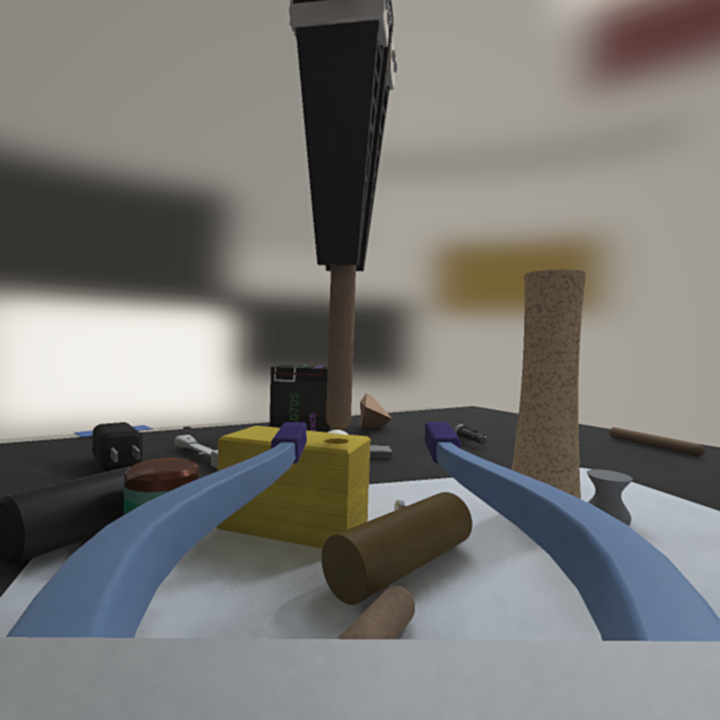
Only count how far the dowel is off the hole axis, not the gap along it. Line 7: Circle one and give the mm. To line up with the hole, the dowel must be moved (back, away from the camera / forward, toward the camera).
Back, away from the camera, 4.2 mm
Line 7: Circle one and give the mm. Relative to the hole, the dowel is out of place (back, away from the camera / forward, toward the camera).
Forward, toward the camera, 4.2 mm
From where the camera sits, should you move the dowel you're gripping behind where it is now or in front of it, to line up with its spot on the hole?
Behind
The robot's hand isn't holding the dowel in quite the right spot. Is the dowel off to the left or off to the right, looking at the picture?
It's off to the right.
